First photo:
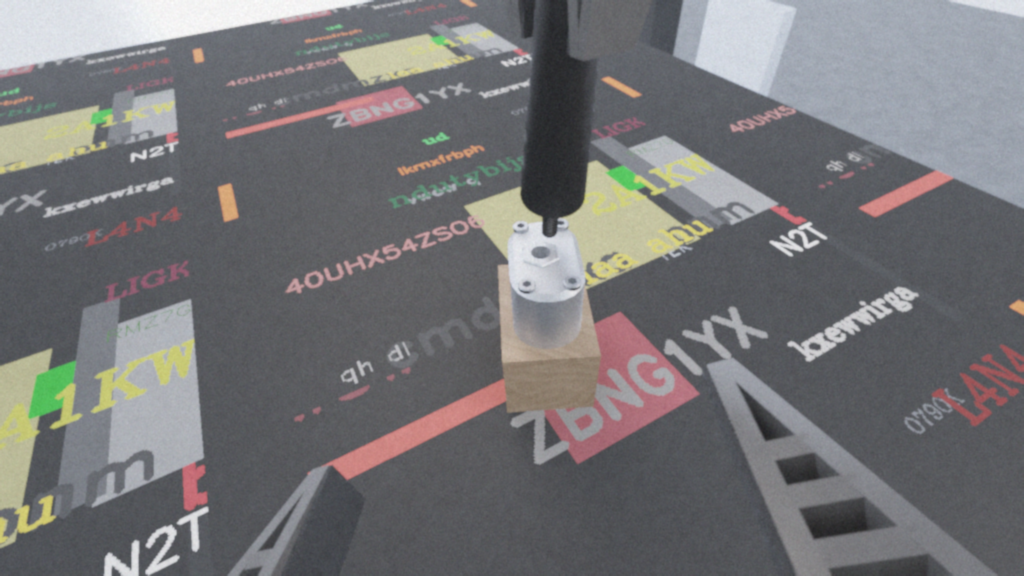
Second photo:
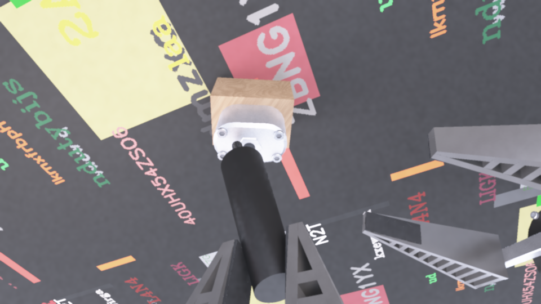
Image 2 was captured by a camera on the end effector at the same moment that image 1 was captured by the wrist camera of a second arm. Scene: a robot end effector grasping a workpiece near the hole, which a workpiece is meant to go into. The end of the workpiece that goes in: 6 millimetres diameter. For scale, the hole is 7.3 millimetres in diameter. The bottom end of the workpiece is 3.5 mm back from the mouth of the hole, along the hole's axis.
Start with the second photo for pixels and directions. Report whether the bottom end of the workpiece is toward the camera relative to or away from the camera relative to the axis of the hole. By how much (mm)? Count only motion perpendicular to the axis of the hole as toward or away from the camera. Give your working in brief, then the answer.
The second photo: tip at x=236, y=145, hole at x=249, y=148
The first photo: tip at x=549, y=232, hole at x=540, y=252
Let g be the gap along the axis, d the offset away from the second photo's camera, and s the offset to the right in the second photo
s ≈ -7.1 mm
In the second photo it looks -1.1 mm out along the axis: 0.53 g + 0.85 d + 0.03 s = -1.1
In the first photo it looks 7.3 mm out along the axis: 0.75 g - 0.01 d - 0.66 s = 7.3
Solving: g = 3.4 mm, d = -3.2 mm
So: Toward, 3.2 mm
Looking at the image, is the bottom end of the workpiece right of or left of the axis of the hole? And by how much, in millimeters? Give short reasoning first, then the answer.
Tip at x=236, y=145, hole at x=249, y=148
Gap along the axis ≈ 3.5 mm
Pushed straight in, it lands at x=237, y=141
Its miss has a component of 12.5 px left
Scale that way ≈ 1.76 px/mm
Offset = 12.5 / 1.76 = 7.1 mm
So: Left, 7.1 mm
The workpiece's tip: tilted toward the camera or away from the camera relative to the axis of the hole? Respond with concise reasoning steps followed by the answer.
Tip at x=236, y=145
50 mm back along its center line: x=253, y=204
If it were straight, that would be at x=227, y=208
The difference has a component of 3.7 px toward the camera
At about 1.79 px/mm, that's 3.7 / 1.79 = 2.1 mm
Its back end leans asin(2.1 / 50) = 2° that way, so its tip points away from the camera
So: Away
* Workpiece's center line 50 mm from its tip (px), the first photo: x=559, y=116
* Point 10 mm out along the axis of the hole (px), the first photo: x=540, y=230
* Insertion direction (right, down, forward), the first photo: [0.04, 0.70, 0.71]
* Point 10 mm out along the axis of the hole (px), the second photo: x=248, y=157
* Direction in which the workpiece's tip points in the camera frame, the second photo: [-0.23, -0.52, 0.82]
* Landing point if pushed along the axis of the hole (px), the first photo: x=549, y=239
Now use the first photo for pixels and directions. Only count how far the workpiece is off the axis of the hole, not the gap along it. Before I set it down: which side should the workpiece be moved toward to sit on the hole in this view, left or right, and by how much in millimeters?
Left, 3.0 millimeters
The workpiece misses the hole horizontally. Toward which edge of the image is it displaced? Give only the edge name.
right
